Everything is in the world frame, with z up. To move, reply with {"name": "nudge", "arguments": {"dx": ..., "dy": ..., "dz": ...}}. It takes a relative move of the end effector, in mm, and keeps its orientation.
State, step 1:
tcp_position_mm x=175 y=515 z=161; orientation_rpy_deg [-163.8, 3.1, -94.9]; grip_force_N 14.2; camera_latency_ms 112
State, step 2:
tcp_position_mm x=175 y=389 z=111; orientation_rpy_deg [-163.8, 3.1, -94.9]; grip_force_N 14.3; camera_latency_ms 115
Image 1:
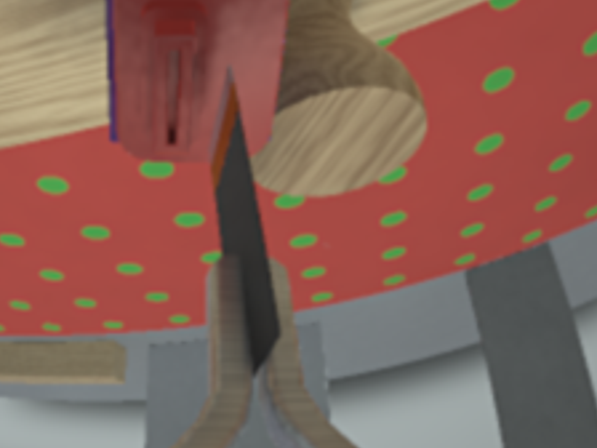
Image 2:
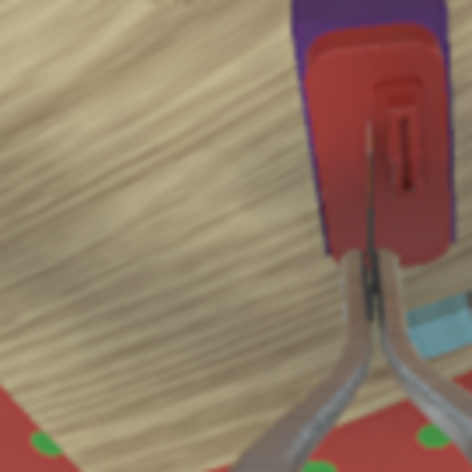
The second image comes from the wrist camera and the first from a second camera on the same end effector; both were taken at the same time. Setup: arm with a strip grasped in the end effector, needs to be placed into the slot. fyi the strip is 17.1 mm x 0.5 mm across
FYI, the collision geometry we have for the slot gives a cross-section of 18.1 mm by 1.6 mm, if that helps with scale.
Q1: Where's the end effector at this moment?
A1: x=175 y=389 z=111

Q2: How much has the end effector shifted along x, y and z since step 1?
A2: x=0 y=-126 z=-50

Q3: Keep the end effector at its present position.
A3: {"name": "nudge", "arguments": {"dx": 0, "dy": 0, "dz": 0}}
